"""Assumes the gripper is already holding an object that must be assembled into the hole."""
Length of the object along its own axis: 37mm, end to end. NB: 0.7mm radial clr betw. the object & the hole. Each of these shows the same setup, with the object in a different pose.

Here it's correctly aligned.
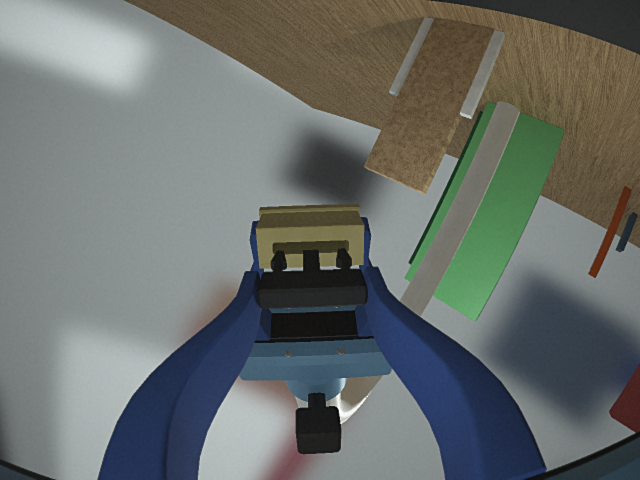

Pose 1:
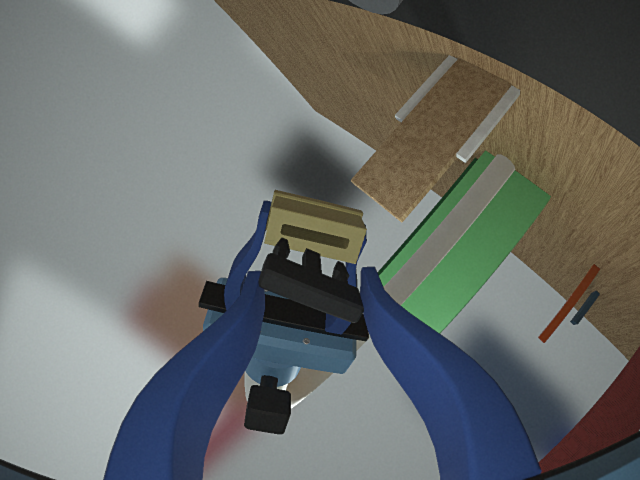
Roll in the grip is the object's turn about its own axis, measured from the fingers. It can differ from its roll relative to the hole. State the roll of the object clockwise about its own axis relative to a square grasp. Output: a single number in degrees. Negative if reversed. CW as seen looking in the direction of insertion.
26
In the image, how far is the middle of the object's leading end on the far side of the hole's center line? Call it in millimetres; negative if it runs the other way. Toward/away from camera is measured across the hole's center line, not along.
-1
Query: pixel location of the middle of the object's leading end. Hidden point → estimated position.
[311, 254]
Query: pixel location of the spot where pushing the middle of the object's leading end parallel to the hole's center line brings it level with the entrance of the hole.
[310, 235]

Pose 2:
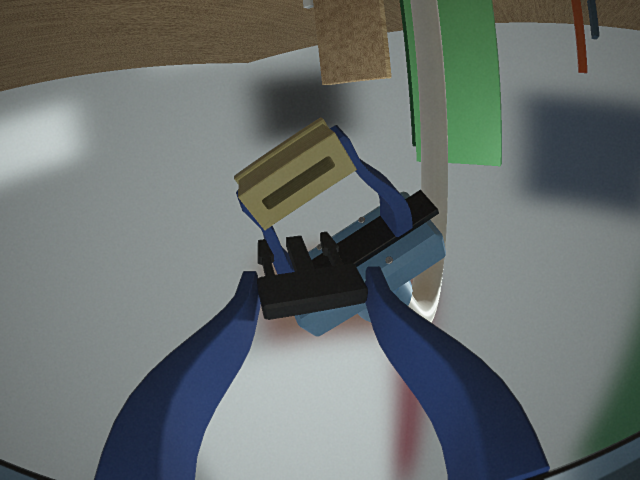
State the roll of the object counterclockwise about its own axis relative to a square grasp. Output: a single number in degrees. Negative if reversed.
-4
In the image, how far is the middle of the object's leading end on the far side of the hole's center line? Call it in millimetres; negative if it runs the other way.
18
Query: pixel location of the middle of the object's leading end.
[293, 239]
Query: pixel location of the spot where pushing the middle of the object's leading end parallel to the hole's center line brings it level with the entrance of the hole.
[289, 228]

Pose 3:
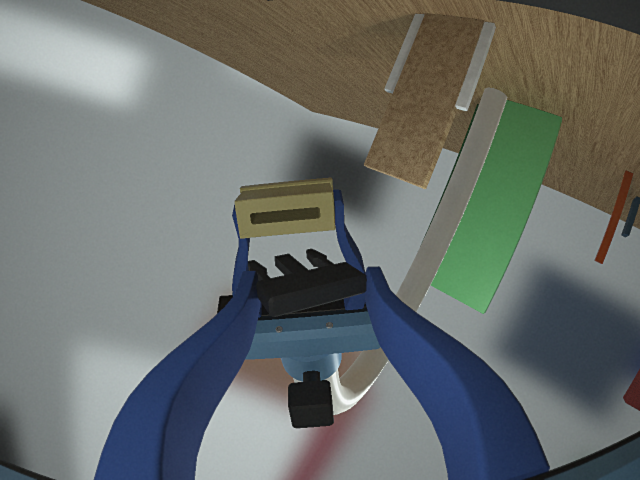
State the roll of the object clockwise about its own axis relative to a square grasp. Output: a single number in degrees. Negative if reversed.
0
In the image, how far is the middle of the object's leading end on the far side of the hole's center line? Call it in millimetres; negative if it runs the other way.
10
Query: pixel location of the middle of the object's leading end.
[281, 259]
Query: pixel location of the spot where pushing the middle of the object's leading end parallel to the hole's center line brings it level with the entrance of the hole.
[285, 237]

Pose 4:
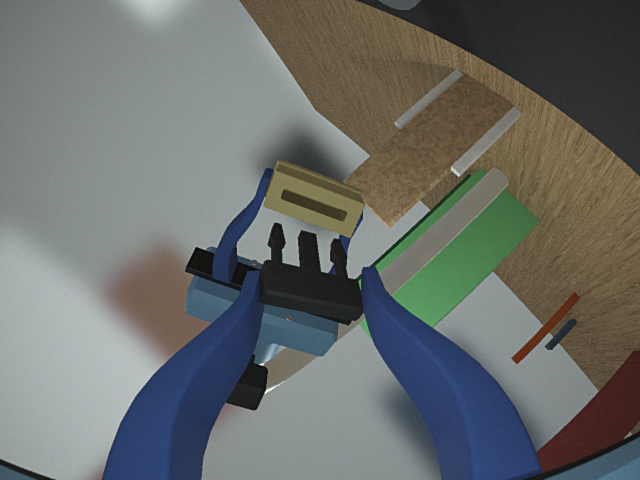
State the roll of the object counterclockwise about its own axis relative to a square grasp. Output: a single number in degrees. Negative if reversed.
-24
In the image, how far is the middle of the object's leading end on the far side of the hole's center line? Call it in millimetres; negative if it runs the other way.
3
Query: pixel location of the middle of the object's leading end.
[306, 234]
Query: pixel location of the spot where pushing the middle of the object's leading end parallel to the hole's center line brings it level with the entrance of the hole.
[306, 212]

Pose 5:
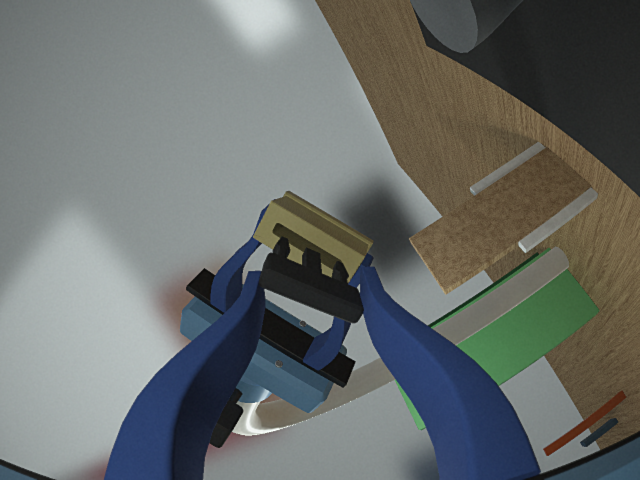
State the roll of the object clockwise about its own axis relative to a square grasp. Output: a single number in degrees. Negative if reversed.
27
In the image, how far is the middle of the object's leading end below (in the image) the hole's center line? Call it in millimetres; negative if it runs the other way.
2
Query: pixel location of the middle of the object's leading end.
[311, 253]
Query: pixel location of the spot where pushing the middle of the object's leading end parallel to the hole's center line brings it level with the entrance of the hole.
[313, 251]

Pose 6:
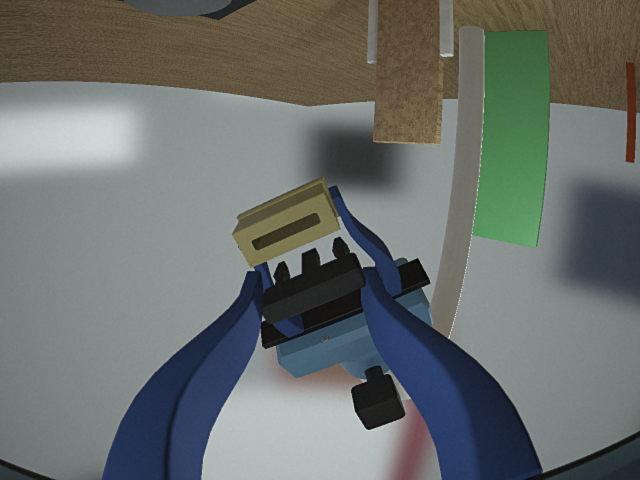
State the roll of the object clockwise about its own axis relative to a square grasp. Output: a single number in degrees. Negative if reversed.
-23
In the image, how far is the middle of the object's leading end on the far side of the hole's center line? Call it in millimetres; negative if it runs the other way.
3
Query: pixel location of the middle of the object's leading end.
[310, 254]
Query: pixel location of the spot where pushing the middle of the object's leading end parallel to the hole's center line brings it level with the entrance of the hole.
[310, 240]
